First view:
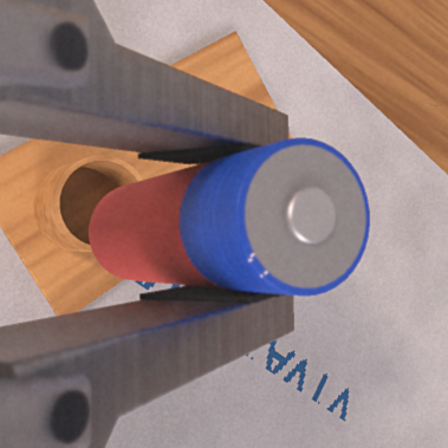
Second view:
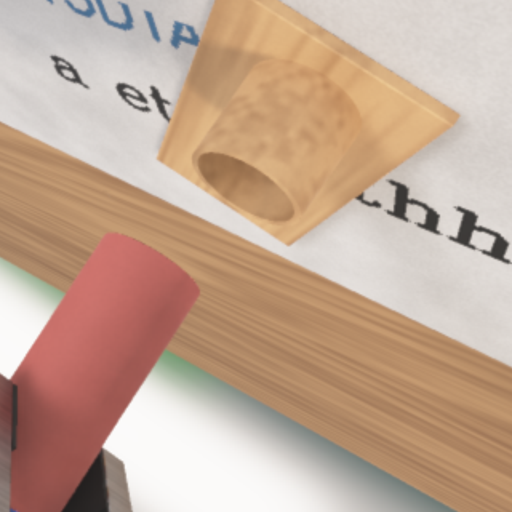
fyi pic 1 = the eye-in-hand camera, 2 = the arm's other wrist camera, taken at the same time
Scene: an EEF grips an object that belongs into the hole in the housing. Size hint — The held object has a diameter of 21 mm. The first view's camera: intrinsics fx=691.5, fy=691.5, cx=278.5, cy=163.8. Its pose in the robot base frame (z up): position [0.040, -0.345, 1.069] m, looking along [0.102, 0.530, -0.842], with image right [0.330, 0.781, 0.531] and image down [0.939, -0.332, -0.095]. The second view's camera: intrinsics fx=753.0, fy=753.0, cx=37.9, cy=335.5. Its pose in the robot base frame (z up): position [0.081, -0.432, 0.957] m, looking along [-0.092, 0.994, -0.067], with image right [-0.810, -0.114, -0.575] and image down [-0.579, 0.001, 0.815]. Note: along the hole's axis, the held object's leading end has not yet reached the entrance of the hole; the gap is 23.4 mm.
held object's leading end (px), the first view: [136, 231]
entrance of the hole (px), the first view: [103, 203]
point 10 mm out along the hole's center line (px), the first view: [116, 201]
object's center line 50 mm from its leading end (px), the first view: [239, 222]
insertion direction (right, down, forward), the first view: [-0.53, 0.10, 0.84]
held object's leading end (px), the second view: [152, 263]
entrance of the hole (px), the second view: [244, 188]
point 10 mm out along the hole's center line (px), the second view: [215, 229]
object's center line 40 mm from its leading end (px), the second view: [35, 444]
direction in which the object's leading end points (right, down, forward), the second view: [0.55, -0.83, 0.09]
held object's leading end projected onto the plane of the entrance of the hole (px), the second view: [222, 163]
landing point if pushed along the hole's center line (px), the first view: [102, 233]

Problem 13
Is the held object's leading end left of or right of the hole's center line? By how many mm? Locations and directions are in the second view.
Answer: left, 6 mm

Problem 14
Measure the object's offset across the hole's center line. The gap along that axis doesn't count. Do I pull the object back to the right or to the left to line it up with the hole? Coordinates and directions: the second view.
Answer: right

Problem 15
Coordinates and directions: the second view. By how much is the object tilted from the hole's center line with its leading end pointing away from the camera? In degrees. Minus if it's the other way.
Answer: 1

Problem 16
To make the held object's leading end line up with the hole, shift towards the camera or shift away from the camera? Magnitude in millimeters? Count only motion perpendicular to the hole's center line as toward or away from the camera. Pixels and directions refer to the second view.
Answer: away, 4 mm

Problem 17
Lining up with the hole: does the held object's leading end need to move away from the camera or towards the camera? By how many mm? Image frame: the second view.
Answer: away, 4 mm

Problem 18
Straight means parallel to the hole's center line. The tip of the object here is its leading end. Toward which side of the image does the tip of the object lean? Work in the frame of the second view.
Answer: Left

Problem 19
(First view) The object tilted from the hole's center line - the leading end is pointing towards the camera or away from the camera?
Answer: away

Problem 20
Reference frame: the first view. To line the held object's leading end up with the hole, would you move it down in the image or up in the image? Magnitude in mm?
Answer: up, 7 mm

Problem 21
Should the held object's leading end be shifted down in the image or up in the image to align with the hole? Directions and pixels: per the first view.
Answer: up

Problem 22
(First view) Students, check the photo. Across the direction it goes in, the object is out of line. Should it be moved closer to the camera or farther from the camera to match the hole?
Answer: Farther

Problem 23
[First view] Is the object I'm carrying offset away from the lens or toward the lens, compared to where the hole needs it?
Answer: It's offset toward the lens.
